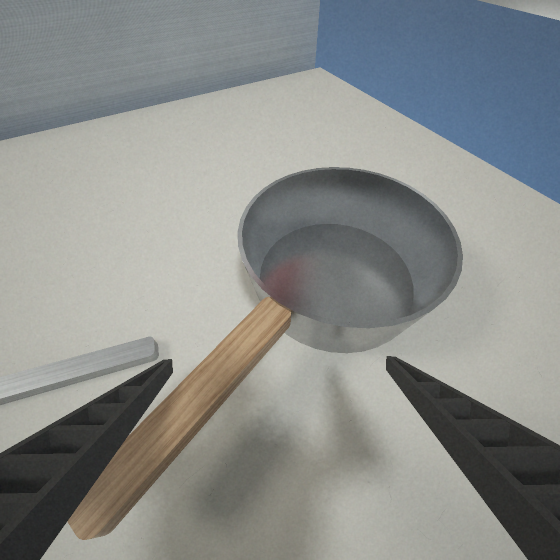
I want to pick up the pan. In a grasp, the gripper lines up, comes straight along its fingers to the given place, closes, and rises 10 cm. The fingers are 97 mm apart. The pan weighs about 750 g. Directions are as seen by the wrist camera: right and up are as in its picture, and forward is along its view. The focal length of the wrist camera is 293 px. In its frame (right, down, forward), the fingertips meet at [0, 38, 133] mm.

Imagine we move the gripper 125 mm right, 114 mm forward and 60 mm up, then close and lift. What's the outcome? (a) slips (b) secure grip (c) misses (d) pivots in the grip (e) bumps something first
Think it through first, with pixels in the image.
Open fingertips: [370, 254] and [485, 253]
Their height above the table: 37 mm
Way in: clear.
The fingers overlap it by 39 mm from their tips.
Width at the pads: 9 mm
Once gripped, the pads press on it about 15° from head-on.
Weight: about 750 g
Center of mass: [333, 268]
That's more twist than the pads can resist.
Answer: d

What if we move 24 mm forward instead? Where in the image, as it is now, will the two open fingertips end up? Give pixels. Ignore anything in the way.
[189, 352] and [369, 350]

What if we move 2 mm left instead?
[167, 365] and [381, 362]

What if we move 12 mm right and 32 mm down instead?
[200, 437] and [413, 434]

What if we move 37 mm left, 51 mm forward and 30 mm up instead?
[144, 293] and [298, 291]
